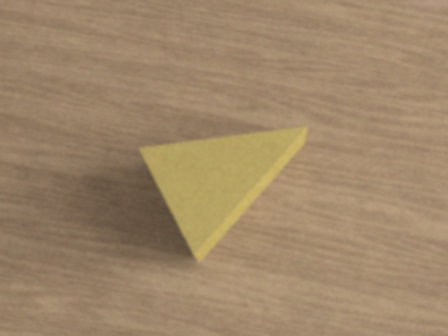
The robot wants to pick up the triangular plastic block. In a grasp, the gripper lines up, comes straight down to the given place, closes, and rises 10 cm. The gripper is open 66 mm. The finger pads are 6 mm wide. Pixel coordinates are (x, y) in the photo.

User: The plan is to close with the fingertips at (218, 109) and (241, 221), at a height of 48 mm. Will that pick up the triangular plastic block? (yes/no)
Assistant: no
